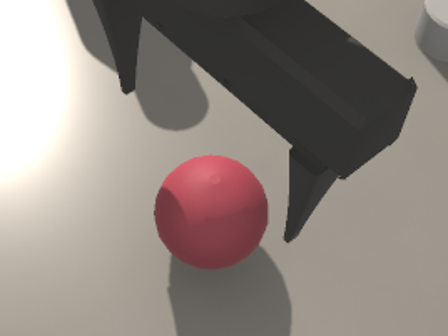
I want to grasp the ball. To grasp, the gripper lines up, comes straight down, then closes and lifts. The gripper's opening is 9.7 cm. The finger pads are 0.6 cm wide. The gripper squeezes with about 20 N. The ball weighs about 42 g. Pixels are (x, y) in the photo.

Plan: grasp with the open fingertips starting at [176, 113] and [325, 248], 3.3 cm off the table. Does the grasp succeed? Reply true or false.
false
